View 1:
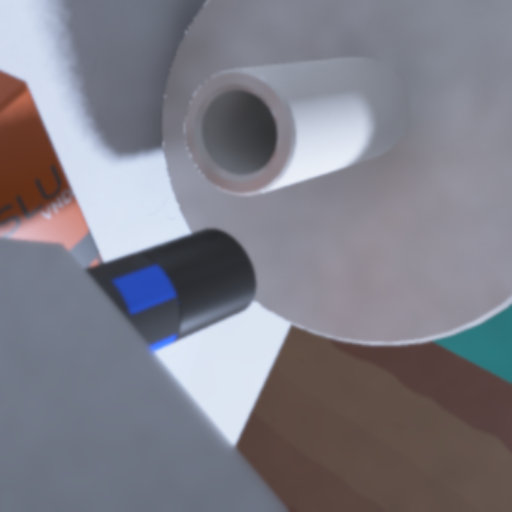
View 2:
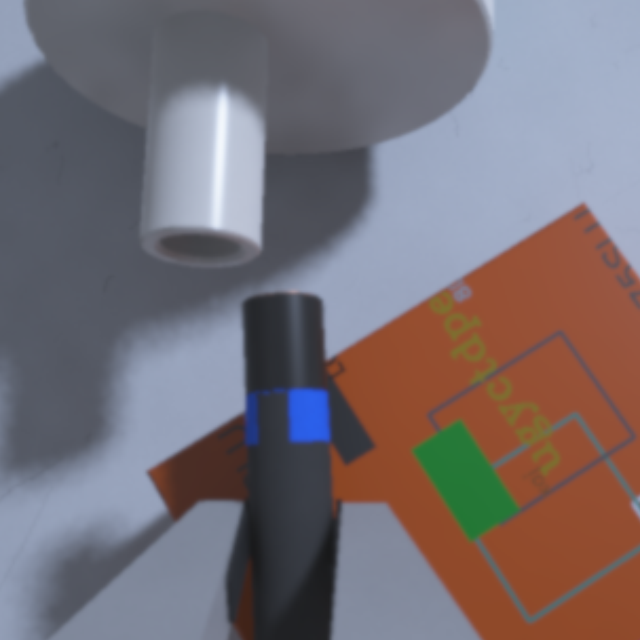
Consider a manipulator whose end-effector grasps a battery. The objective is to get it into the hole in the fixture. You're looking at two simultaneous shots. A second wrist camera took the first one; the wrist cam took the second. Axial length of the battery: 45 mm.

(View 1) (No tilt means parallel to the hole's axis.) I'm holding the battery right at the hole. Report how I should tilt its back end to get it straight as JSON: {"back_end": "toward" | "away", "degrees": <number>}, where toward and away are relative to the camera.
{"back_end": "toward", "degrees": 6}
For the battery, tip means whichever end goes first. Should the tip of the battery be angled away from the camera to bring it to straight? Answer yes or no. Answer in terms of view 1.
yes
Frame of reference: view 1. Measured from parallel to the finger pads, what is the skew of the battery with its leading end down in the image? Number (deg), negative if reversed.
-4
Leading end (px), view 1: (221, 270)
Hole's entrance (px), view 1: (234, 133)
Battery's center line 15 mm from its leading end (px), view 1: (126, 307)
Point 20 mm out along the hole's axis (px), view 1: (128, 155)
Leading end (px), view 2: (282, 299)
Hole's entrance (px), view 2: (200, 249)
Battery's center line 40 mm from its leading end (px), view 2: (296, 618)
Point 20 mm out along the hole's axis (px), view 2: (193, 388)
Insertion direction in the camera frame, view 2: [0.01, -0.98, 0.21]
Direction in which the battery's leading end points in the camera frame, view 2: [-0.06, -0.99, 0.14]
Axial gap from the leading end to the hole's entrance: 10 mm
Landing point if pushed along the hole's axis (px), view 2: (284, 227)
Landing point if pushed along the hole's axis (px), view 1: (268, 250)
